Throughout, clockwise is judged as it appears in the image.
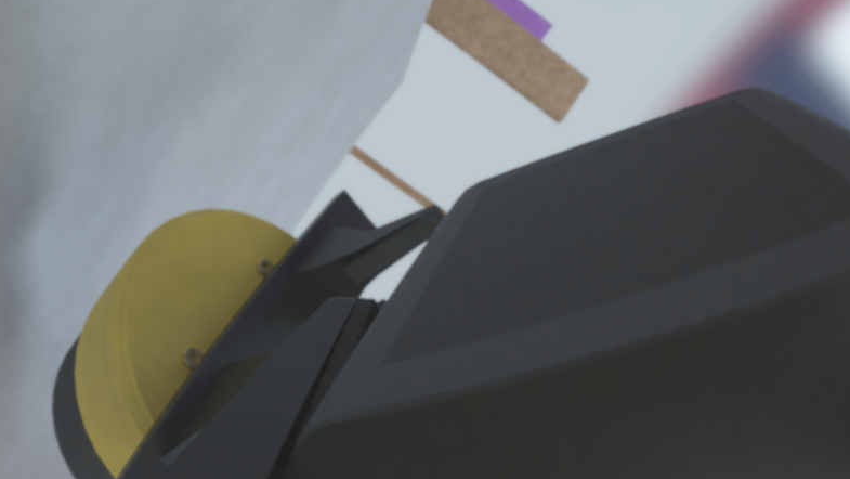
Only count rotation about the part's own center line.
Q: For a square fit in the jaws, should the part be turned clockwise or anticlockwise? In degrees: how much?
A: clockwise, 20°
